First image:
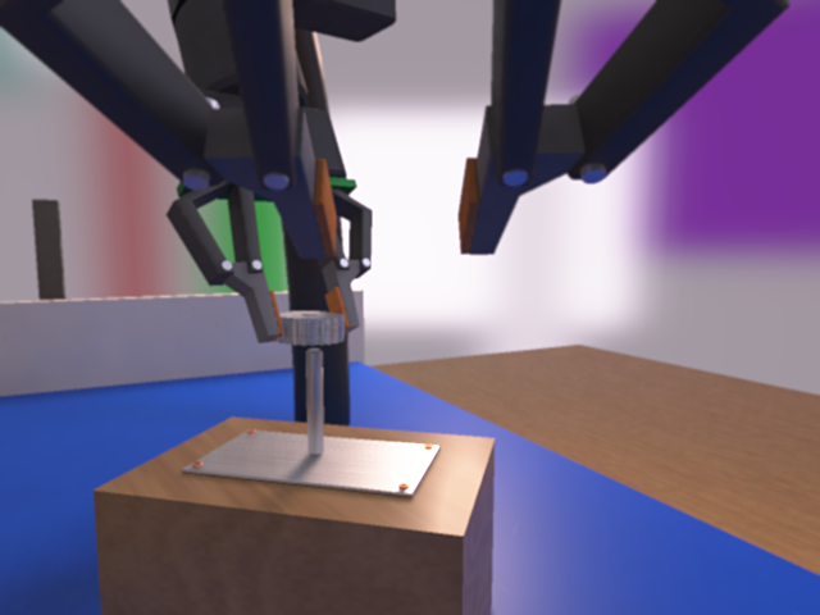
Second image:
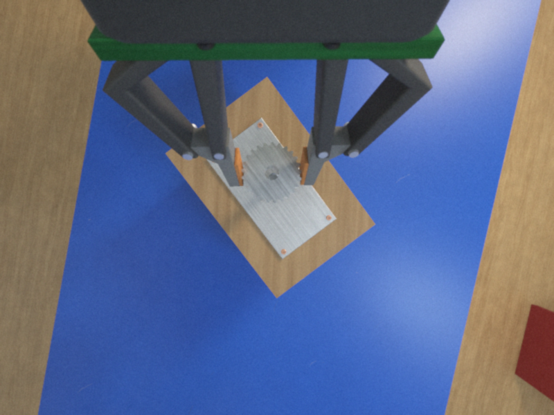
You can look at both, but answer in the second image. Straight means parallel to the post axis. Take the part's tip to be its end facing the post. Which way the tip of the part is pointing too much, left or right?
It points too much to the left.

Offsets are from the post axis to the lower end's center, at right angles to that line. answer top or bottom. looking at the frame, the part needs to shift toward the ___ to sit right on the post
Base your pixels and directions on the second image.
bottom

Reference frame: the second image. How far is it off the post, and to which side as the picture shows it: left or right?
1.8 mm to the left

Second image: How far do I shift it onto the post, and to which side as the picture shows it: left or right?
1.8 mm to the right

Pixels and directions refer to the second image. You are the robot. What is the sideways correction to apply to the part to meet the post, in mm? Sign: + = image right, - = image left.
+1.8 mm
